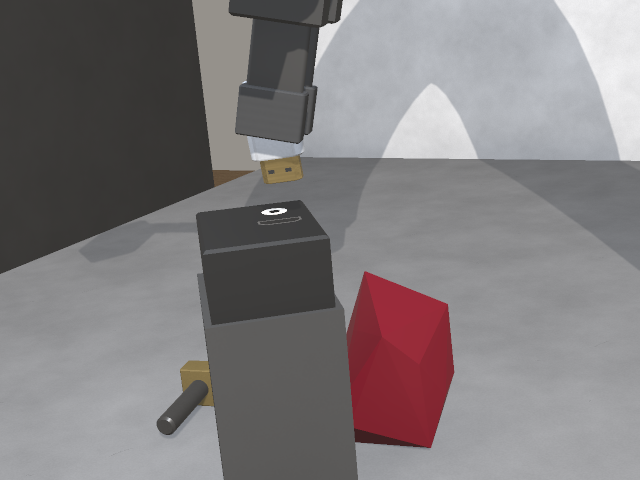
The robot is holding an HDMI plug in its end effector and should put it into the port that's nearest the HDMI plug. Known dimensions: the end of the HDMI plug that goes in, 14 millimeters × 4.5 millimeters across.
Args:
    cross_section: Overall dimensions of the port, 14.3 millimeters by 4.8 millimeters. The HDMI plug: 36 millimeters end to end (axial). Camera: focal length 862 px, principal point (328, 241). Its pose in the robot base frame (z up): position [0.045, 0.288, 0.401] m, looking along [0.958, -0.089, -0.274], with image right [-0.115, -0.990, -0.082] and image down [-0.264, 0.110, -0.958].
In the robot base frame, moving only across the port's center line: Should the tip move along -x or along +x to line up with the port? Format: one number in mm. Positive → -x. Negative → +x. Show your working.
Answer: Move right ≈ -2.7 mm, along [-0.04, -1.00, 0.00]
Move farther from the camera ≈ 1.7 mm, along [1.00, -0.04, 0.00]
x: -2.7 × -0.04 + 1.7 × 1.0 = 1.8 mm
Answer: -1.8
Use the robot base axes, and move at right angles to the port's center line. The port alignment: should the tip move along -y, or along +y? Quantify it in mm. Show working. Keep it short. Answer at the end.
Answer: Move right ≈ -2.7 mm, along [-0.04, -1.00, 0.00]
Move farther from the camera ≈ 1.7 mm, along [1.00, -0.04, 0.00]
y: -2.7 × -1.0 + 1.7 × -0.04 = 2.6 mm
Answer: 2.6 mm +y
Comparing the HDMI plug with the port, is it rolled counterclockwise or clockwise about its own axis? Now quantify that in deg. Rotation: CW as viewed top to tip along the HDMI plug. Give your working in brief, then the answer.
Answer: Across its tip, its midline runs from (264, 183) to (302, 178)
Matched to the port, that would run from (264, 185) to (302, 176)
So it's rolled about 20° clockwise
Answer: 20 degrees clockwise
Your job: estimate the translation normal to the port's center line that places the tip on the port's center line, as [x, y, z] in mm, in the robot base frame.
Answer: [1.8, 2.6, 0.0]
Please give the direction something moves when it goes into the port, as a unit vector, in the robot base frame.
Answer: [0.00, 0.00, -1.00]
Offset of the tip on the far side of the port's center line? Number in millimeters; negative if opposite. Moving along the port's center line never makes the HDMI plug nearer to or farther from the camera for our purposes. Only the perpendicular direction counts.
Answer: -1.7
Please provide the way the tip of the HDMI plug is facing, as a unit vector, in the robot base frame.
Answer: [0.03, -0.09, -1.00]
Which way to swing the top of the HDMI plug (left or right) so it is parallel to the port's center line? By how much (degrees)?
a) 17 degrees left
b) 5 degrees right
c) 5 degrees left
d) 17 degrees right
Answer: b
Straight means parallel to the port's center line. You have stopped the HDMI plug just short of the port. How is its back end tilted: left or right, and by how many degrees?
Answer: Left, 5°
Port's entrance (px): (279, 221)
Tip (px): (283, 180)
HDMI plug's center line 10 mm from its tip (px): (278, 153)
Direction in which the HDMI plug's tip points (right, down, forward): [0.17, 0.94, 0.31]
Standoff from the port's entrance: 14.9 mm
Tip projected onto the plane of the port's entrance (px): (287, 221)
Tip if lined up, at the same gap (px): (275, 180)
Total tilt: 6 degrees
